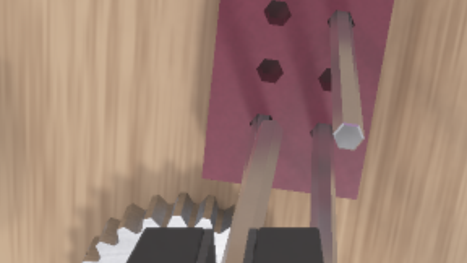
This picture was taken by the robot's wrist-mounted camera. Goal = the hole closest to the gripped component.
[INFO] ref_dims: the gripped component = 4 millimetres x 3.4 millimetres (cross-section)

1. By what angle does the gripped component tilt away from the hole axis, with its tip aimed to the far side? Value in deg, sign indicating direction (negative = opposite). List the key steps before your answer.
If it were straight, the gripped component would be seen about 22° from end-on
It's seen about 22° from end-on
Its back end leans 22 - 22 = 0°
Final answer: 0
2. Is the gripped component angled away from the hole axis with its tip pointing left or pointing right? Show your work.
Tip at [270, 130]
30 mm back along its center line: [249, 217]
If it were straight, that would be at [259, 219]
The difference has a component of 10.0 px left
At about 8.13 px/mm, that's 10.0 / 8.13 = 1.2 mm
Its back end leans asin(1.2 / 30) = 2° that way, so its tip points right
Final answer: right
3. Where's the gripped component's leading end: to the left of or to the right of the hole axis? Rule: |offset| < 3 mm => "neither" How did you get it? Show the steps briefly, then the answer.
Tip at [270, 130], hole at [269, 71]
Gap along the axis ≈ 27.0 mm
Pushed straight in, it lands at [277, 74]
Its miss has a component of 8.2 px right
Scale that way ≈ 5.68 px/mm
Offset = 8.2 / 5.68 = 1.4 mm
Final answer: neither
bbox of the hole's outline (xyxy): [256, 58, 283, 83]
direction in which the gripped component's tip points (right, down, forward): [0.01, -0.46, 0.89]
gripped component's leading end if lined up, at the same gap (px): [261, 126]
